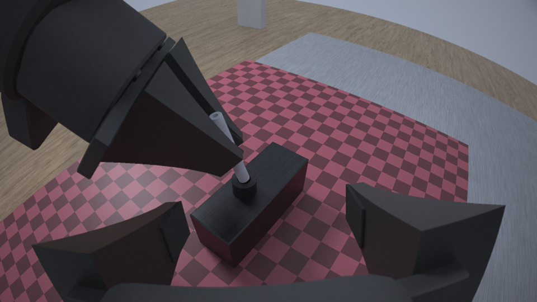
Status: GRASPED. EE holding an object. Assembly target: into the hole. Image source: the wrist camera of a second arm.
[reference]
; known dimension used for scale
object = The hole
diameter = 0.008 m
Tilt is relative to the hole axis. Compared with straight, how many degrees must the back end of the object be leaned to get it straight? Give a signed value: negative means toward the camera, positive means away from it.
-2°
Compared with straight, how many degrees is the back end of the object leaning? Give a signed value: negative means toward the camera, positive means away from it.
+2°
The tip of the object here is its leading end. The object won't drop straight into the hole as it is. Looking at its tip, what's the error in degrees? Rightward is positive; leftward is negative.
+15°
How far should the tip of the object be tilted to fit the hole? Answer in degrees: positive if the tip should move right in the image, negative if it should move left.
-15°
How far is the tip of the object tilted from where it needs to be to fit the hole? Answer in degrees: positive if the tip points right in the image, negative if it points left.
+15°
